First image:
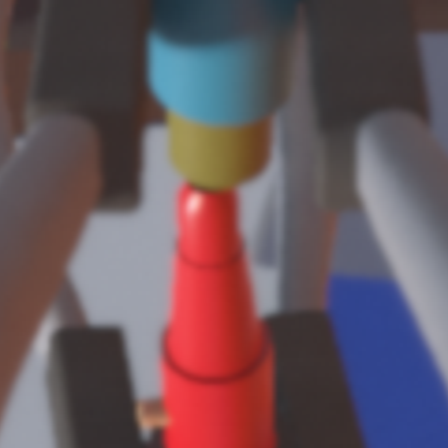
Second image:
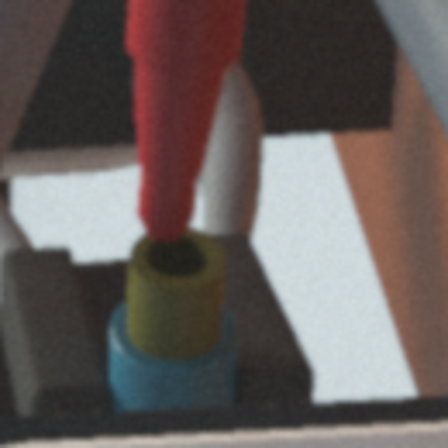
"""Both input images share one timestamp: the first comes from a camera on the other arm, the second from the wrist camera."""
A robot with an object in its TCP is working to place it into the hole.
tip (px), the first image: (207, 180)
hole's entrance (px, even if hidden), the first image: (220, 151)
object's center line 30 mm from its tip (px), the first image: (219, 417)
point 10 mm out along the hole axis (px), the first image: (217, 233)
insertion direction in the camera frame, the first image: [0.04, -0.77, -0.63]
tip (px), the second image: (164, 230)
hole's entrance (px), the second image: (177, 256)
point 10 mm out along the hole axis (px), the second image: (181, 168)
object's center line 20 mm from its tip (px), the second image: (183, 43)
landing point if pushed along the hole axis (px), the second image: (163, 246)
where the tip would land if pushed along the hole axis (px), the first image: (208, 164)
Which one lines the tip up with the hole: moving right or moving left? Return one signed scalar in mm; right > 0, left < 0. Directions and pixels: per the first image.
+1.0
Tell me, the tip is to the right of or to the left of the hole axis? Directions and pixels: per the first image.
left
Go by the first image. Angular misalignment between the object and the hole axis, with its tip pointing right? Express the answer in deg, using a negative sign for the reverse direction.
-4
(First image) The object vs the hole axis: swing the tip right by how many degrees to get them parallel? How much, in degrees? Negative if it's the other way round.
+4
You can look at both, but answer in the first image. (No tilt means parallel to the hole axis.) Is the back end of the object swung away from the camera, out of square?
No
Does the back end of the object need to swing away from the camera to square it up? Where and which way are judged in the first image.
Yes
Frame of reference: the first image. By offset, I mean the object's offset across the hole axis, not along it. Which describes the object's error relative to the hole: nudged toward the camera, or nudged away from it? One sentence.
It's nudged toward the camera.
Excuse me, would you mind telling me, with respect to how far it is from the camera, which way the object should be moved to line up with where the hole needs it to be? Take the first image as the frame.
Farther from the camera
